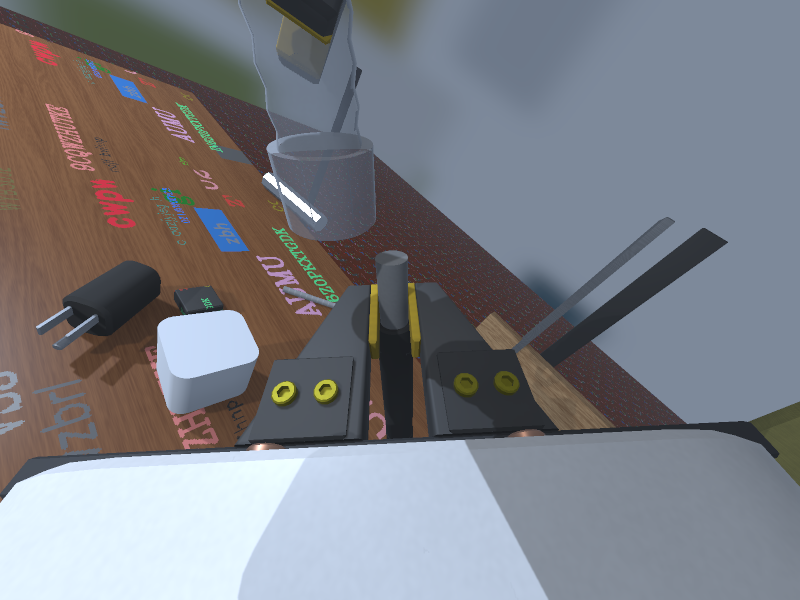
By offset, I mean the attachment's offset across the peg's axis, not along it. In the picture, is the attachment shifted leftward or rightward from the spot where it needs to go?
It's shifted leftward.

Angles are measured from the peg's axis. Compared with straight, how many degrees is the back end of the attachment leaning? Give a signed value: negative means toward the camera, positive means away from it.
-8°

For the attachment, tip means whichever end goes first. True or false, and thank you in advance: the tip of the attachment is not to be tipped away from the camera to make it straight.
True
